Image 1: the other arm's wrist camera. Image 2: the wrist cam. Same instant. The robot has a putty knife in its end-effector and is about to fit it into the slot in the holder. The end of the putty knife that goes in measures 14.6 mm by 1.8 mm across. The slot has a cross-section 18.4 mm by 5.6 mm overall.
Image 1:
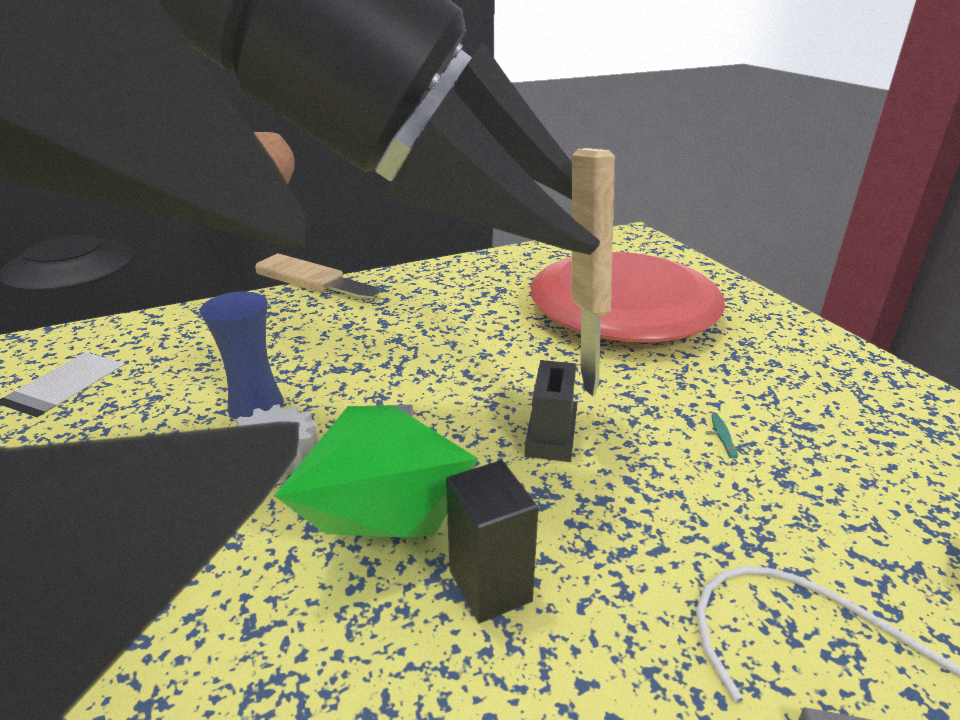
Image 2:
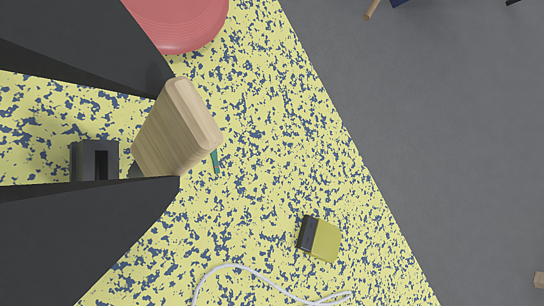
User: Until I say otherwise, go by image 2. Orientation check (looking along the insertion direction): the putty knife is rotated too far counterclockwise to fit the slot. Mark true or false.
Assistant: True
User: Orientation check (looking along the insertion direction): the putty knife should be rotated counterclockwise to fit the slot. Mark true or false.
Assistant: False
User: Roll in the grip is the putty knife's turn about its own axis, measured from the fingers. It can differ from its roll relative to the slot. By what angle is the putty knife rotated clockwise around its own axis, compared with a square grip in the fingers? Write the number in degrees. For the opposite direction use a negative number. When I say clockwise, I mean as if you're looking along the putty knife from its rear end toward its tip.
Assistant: -27
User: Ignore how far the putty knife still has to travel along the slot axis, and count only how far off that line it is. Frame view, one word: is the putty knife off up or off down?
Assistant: down
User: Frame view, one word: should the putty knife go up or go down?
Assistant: up
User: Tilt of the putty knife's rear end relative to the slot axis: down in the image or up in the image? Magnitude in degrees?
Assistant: 10° up
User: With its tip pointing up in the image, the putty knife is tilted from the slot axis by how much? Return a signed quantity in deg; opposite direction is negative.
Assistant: -10
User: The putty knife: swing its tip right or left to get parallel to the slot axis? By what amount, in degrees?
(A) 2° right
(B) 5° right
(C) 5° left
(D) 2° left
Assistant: C
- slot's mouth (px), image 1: (555, 379)
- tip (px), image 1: (589, 392)
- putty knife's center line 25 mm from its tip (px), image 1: (590, 334)
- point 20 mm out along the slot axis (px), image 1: (558, 338)
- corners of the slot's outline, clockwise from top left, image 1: (550, 367), (563, 368), (560, 392), (546, 390)
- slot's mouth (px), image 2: (101, 169)
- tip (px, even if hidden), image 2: (134, 186)
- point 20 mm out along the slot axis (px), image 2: (110, 165)
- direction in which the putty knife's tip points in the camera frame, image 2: [-0.51, 0.31, 0.80]
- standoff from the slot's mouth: 0.1 cm
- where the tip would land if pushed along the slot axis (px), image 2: (133, 186)
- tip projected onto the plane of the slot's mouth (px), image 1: (589, 394)
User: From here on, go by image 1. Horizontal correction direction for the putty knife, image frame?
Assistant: left
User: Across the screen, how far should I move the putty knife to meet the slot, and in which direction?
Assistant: 14 mm to the left
